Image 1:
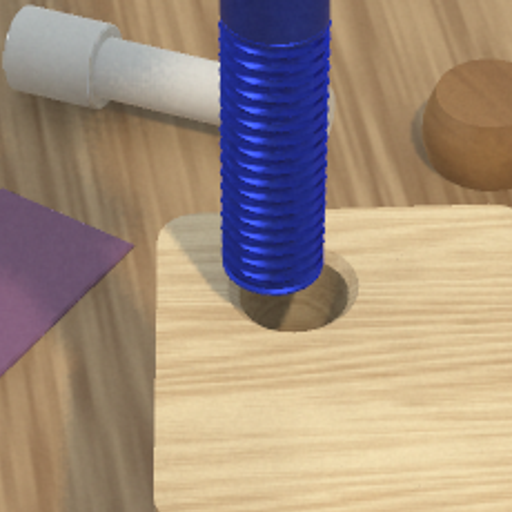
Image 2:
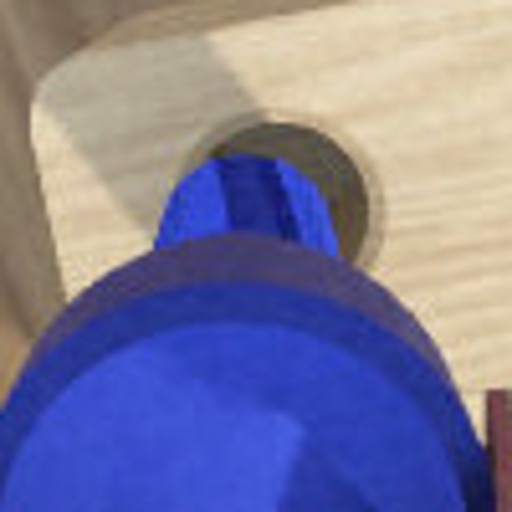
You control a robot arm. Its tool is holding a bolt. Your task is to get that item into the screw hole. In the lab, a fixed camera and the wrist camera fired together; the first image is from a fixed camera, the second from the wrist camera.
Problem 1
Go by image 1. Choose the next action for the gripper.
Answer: Tilt the bolt's back end 3° left, pivoting on its leading end. Move the bolt 3.7 mm right and 0.7 mm away from the camera. Then slide it straight in.
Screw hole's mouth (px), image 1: (293, 287)
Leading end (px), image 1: (272, 264)
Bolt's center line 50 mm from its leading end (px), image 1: (274, 48)
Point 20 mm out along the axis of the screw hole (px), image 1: (289, 207)
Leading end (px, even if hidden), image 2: (245, 237)
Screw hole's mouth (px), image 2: (278, 215)
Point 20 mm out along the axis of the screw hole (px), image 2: (271, 246)
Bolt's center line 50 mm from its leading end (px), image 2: (242, 325)
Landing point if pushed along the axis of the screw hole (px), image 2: (248, 227)
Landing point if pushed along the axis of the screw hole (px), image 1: (274, 290)

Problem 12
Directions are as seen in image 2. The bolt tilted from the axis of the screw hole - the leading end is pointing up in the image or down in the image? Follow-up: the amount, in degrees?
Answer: Down, 1°
